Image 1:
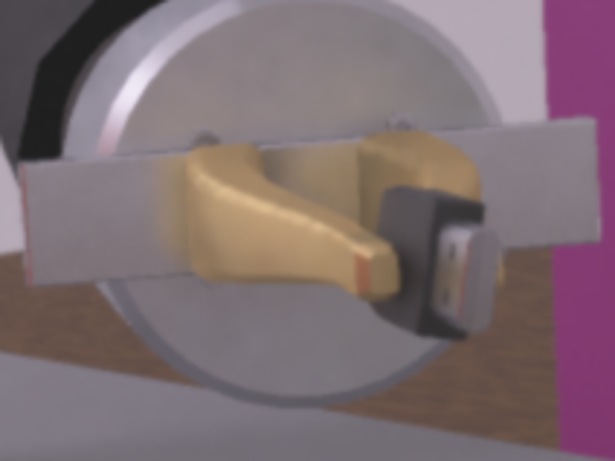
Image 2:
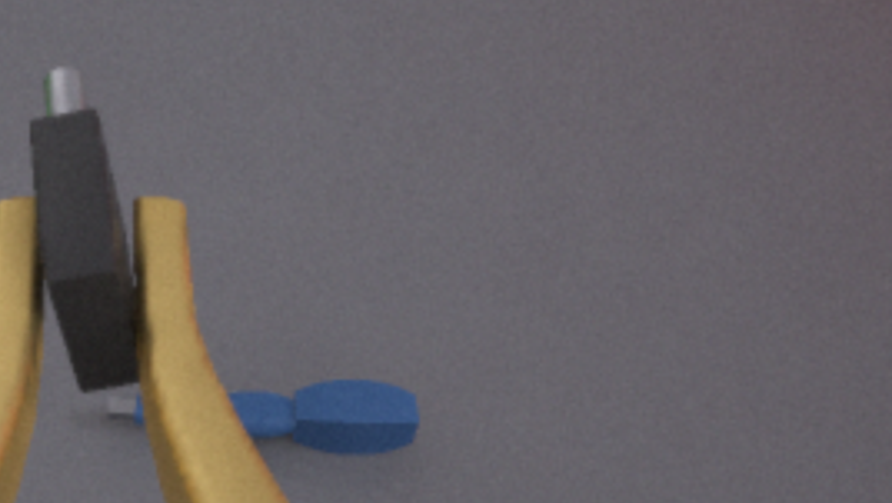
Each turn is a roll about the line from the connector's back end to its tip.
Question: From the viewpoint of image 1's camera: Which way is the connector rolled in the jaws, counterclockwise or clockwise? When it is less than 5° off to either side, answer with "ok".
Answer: clockwise
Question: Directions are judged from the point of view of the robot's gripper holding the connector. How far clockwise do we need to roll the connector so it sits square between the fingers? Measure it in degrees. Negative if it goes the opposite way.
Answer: +11
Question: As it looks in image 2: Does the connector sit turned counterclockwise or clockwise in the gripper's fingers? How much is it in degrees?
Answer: counterclockwise, 11°
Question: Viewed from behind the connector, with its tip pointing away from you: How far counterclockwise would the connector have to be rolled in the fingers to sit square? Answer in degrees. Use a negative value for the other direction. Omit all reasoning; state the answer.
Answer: -11
